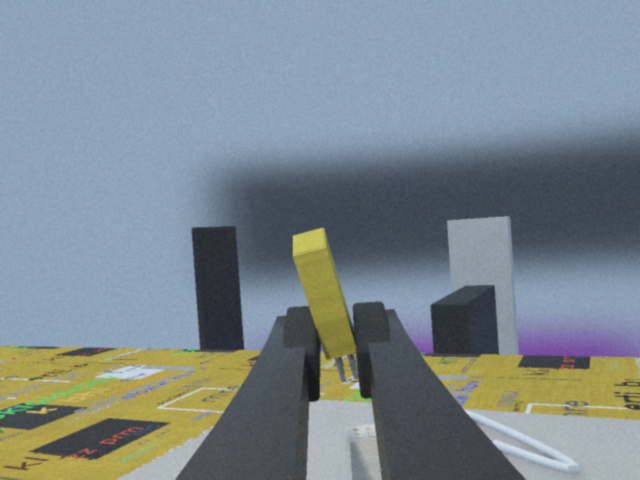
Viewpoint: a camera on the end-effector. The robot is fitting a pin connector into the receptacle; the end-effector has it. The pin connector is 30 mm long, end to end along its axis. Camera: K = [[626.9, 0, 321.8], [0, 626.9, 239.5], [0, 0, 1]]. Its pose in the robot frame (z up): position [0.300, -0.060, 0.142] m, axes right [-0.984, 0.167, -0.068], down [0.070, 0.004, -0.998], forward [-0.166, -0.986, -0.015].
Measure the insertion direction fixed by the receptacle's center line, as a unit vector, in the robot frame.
[0.00, 0.00, -1.00]
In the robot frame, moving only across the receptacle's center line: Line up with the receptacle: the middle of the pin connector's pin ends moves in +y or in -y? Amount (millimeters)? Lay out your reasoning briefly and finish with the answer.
Move right ≈ 2.3 mm, along [-0.98, 0.20, 0.00]
Move away from the camera ≈ -1.4 mm, along [-0.20, -0.98, 0.00]
y: 2.3 × 0.2 + -1.4 × -0.98 = 1.8 mm
=> +y, 1.8 mm
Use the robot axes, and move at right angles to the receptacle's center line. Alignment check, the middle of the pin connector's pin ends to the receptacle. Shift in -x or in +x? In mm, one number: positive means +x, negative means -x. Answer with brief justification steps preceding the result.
Move right ≈ 2.3 mm, along [-0.98, 0.20, 0.00]
Move away from the camera ≈ -1.4 mm, along [-0.20, -0.98, 0.00]
x: 2.3 × -0.98 + -1.4 × -0.2 = -2.0 mm
=> -2.0
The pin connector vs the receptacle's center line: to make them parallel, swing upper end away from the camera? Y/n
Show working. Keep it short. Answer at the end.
If it were straight, the pin connector would be seen about 77° from end-on
It's seen about 54° from end-on
Its upper end leans 77 - 54 = 23° towards the camera, so its lower end points away from the camera
=> yes
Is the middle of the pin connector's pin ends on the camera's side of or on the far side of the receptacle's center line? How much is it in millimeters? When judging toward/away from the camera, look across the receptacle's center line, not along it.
far side, 1.4 mm
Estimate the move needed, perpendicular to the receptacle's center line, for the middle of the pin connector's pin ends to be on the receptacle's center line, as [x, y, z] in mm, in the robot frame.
[-2.0, 1.8, 0.0]
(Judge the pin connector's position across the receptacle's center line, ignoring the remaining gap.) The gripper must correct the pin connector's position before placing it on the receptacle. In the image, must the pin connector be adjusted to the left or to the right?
To the right
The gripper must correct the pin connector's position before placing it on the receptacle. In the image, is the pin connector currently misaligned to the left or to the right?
To the left
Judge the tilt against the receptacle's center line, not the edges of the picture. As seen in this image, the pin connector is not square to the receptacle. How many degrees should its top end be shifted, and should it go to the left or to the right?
11 degrees, to the right
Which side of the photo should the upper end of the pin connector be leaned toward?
The right.
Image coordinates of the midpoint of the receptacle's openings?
(364, 432)
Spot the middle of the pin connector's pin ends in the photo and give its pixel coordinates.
(348, 371)
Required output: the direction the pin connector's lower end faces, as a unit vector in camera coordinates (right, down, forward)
[0.26, 0.88, 0.40]
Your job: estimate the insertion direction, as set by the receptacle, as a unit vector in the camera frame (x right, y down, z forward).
[0.07, 1.00, 0.02]
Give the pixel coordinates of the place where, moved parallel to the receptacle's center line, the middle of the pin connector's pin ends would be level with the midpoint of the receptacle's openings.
(352, 431)
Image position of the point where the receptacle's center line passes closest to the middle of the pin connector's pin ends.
(360, 372)
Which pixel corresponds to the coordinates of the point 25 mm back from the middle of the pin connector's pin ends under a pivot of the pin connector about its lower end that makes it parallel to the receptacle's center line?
(340, 246)
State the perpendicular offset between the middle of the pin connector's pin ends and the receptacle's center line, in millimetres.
2.7 mm
